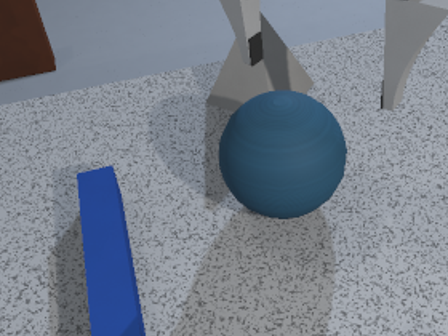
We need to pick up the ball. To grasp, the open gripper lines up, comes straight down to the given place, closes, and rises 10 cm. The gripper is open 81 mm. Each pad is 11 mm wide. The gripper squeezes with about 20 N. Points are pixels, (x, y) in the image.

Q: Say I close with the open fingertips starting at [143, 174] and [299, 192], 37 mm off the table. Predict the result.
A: A finger hits the ball on the way in.
